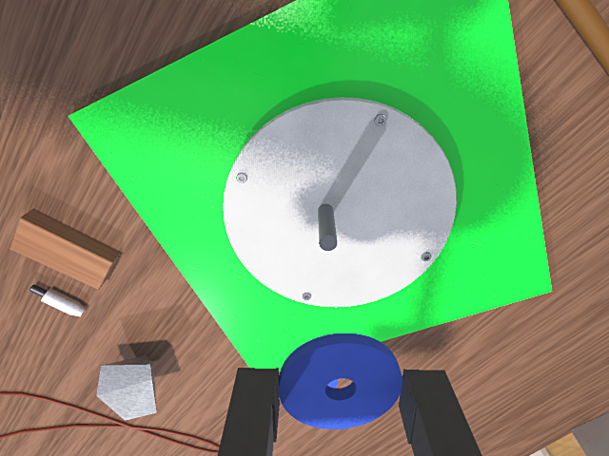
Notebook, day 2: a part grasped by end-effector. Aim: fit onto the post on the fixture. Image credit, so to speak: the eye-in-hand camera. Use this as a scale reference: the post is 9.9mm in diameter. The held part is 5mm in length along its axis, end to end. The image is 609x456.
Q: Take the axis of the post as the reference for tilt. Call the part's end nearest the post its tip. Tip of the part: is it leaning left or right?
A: Left.
